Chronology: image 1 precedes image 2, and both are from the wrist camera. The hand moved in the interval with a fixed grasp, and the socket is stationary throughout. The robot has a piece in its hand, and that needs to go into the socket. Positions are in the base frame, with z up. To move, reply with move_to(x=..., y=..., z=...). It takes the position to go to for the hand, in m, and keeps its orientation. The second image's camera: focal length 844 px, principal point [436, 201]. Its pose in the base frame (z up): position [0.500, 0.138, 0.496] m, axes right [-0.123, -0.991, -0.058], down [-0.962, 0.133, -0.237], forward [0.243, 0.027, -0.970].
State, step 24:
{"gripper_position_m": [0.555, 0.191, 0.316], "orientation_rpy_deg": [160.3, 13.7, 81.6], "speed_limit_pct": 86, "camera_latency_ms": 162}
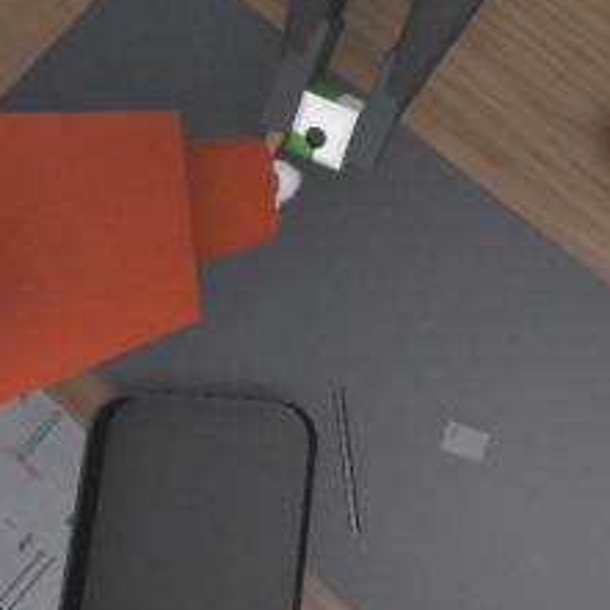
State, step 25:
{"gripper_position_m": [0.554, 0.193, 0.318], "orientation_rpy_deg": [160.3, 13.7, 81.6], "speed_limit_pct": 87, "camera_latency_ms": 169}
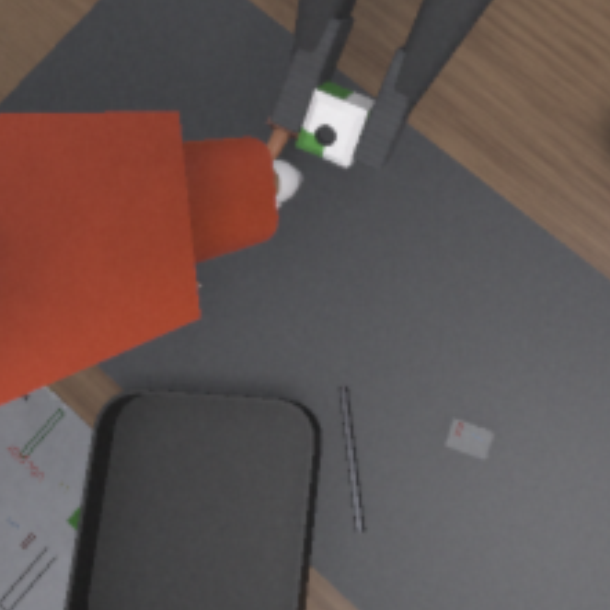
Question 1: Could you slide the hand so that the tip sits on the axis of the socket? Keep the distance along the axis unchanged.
move_to(x=0.560, y=0.186, z=0.323)
